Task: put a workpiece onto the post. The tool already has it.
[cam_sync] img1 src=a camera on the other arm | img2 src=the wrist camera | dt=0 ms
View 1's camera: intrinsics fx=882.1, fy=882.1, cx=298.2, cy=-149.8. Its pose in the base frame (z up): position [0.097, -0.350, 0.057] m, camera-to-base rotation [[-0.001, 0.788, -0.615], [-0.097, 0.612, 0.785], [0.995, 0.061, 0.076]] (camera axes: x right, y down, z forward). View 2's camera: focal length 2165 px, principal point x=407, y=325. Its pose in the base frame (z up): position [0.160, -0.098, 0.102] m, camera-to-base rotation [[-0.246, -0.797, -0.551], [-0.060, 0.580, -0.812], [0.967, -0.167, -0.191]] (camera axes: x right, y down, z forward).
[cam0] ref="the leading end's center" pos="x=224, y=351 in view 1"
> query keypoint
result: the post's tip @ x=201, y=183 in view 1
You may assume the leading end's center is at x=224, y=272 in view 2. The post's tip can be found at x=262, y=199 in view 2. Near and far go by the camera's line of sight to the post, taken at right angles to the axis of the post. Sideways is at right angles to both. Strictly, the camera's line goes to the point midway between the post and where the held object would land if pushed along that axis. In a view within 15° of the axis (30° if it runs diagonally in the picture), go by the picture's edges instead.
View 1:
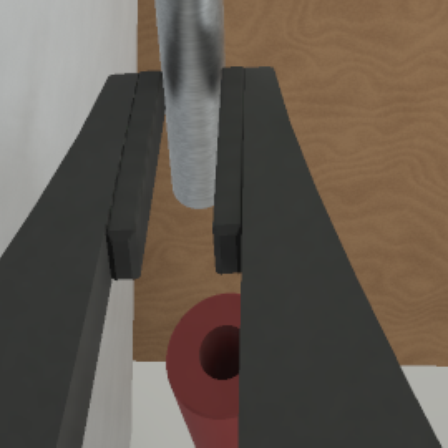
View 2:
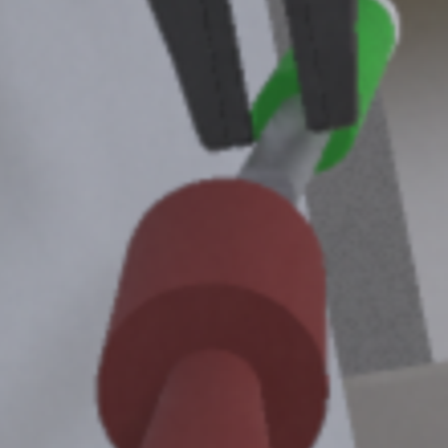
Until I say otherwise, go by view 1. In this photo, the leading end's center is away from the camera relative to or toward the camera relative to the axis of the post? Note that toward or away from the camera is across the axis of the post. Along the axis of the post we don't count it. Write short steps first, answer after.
View 1: leading end at x=224, y=351, post at x=201, y=183
View 2: leading end at x=224, y=272, post at x=262, y=199
Let g be the gap along the axis, d the offset away from view 1's camera, and s the offset to the right in view 1
s ≈ 1.6 mm
In view 1 it looks 19.6 mm out along the axis: 0.58 g - 0.81 d + 0.01 s = 19.6
In view 2 it looks 6.0 mm out along the axis: 0.27 g + 0.79 d - 0.56 s = 6.0
Solving: g = 31.1 mm, d = -1.9 mm
Final answer: Toward

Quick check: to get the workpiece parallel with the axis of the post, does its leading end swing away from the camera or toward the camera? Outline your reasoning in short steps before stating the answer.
Leading end at x=224, y=351
10 mm back along its center line: x=234, y=385
If it were straight, that would be at x=226, y=391
The difference has a component of 5.0 px away from the camera
At about 8.2 px/mm, that's 5.0 / 8.2 = 0.6 mm
Its back end leans asin(0.6 / 10) = 3° that way, so its leading end points toward the camera
Final answer: Away

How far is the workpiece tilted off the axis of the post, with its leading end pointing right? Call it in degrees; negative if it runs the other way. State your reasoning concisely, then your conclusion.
Leading end at x=224, y=351
10 mm back along its center line: x=234, y=385
If it were straight, that would be at x=226, y=391
The difference has a component of 8.3 px right
At about 7.81 px/mm, that's 8.3 / 7.81 = 1.1 mm
Its back end leans asin(1.1 / 10) = 6° that way, so its leading end points left
Final answer: -6
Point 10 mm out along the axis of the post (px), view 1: x=204, y=239
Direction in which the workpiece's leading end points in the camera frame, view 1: [-0.07, -0.78, -0.62]
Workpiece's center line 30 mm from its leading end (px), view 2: x=208, y=432
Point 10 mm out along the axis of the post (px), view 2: x=246, y=227
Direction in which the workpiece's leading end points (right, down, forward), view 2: [-0.05, -0.34, 0.94]
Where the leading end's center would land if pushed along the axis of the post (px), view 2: x=277, y=175
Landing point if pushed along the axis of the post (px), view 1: x=217, y=197

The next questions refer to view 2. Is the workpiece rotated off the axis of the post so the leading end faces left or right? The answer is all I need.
Left

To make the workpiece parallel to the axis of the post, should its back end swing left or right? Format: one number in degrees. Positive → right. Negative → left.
-7
